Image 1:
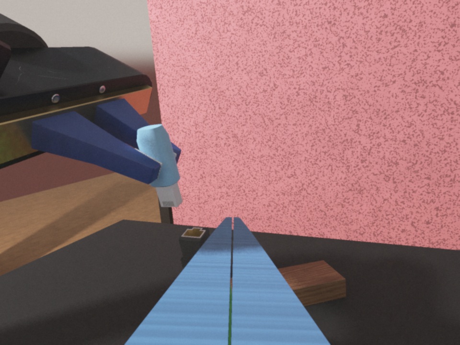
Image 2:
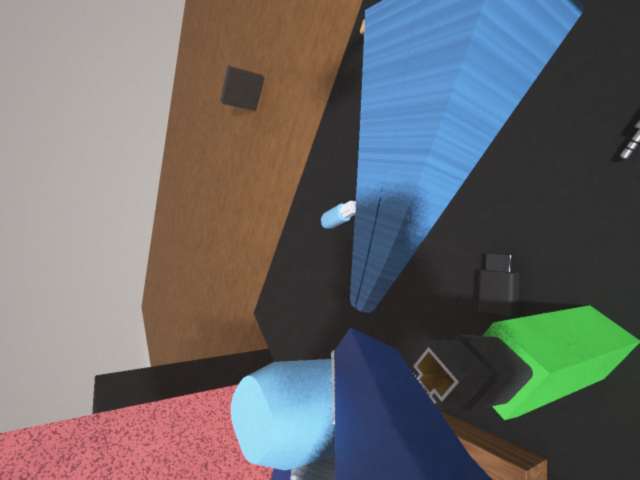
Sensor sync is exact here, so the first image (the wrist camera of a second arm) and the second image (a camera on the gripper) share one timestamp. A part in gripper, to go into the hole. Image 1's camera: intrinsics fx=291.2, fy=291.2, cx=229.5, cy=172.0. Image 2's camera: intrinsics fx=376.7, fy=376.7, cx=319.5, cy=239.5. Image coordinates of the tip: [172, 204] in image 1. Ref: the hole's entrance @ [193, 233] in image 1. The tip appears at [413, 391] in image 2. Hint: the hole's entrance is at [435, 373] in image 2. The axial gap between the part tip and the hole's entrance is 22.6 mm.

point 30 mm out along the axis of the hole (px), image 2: [370, 377]
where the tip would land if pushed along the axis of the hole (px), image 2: [460, 386]
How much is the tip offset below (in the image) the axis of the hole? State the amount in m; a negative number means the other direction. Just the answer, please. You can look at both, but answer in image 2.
0.0041
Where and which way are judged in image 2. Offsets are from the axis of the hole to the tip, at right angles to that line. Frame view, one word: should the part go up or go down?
up
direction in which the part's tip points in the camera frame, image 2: [0.74, 0.17, 0.65]
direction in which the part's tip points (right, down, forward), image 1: [0.18, 0.92, 0.35]
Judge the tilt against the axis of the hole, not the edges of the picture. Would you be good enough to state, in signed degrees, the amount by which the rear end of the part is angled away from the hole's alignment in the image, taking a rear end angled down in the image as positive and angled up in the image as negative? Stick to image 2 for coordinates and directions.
+2°
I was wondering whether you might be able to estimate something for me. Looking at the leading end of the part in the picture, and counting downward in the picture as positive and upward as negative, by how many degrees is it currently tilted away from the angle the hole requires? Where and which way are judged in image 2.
-2°
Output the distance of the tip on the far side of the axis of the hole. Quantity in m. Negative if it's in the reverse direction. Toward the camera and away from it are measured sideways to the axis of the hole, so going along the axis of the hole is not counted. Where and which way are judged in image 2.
-0.0076
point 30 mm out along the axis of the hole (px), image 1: [183, 191]
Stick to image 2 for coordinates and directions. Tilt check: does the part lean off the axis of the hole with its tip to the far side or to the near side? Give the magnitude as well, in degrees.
far side, 1°
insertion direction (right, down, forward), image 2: [0.75, 0.19, 0.63]
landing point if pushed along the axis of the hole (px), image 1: [180, 235]
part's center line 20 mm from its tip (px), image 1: [163, 174]
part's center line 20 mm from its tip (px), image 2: [361, 399]
